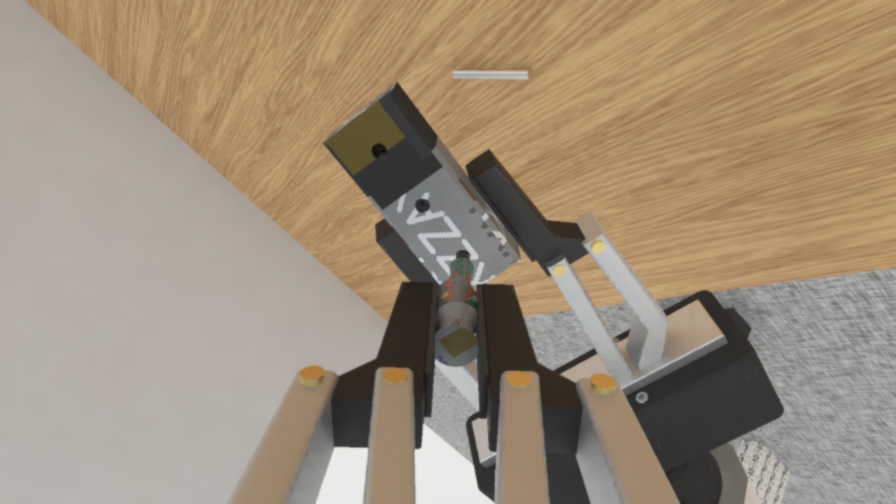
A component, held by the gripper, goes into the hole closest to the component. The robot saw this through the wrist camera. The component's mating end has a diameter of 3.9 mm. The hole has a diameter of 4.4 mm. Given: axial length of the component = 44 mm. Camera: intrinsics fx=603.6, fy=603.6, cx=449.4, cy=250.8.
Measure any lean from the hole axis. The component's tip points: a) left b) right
b
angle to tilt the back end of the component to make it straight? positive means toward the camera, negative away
+2.5°
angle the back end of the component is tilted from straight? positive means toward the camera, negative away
-2.5°
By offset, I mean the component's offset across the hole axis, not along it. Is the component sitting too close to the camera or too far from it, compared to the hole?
Too close
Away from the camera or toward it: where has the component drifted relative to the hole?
Toward it
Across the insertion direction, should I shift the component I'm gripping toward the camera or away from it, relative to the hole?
I should shift it away from the camera.
